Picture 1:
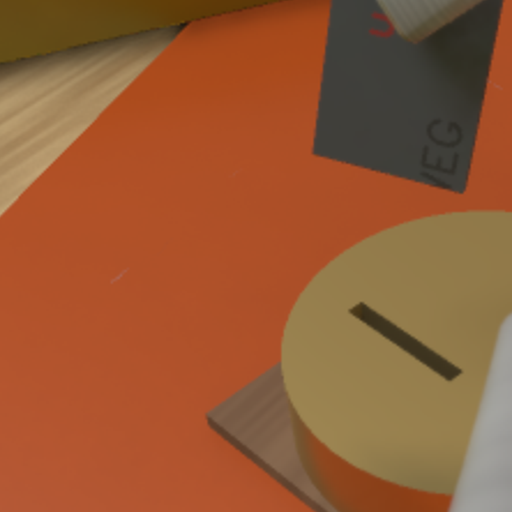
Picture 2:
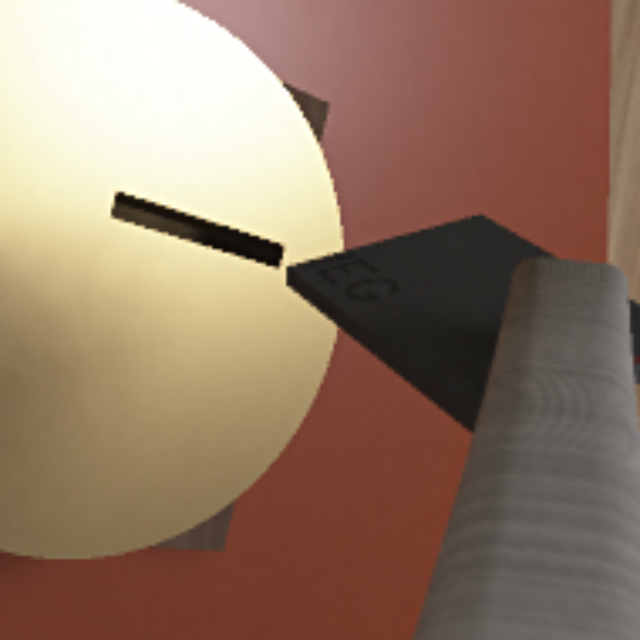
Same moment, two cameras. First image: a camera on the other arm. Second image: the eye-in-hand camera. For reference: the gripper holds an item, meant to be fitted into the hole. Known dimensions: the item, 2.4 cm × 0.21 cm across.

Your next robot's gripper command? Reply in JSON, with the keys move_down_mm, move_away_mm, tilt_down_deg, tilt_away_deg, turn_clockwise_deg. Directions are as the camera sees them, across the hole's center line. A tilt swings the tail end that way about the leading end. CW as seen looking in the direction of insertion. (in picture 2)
{"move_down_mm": 0.3, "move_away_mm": -0.4, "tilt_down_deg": -18, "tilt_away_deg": 2, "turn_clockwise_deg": 30}
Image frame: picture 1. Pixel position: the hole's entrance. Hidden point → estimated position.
[404, 340]
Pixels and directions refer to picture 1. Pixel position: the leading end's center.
[388, 172]
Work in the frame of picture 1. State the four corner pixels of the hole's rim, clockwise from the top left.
[347, 311], [361, 301], [463, 371], [449, 381]
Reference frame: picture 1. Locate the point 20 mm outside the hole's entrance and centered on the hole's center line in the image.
[397, 251]
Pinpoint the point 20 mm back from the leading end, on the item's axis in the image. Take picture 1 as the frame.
[409, 42]
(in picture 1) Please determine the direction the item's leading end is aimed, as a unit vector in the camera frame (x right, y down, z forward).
[-0.15, 0.78, 0.61]
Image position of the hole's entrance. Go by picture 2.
[203, 232]
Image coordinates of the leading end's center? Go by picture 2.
[387, 247]
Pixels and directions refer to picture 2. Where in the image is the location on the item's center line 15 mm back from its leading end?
[477, 306]
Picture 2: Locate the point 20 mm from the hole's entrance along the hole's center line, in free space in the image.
[295, 241]
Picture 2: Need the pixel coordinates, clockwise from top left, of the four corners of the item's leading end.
[285, 265], [480, 213], [478, 230], [285, 284]
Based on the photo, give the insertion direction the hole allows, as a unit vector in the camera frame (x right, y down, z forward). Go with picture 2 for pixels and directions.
[-0.68, -0.14, 0.72]
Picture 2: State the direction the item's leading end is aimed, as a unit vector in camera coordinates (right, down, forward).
[-0.59, -0.45, 0.67]
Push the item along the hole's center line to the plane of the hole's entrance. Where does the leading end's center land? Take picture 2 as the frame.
[206, 229]
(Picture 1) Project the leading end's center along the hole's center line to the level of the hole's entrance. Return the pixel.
[401, 340]
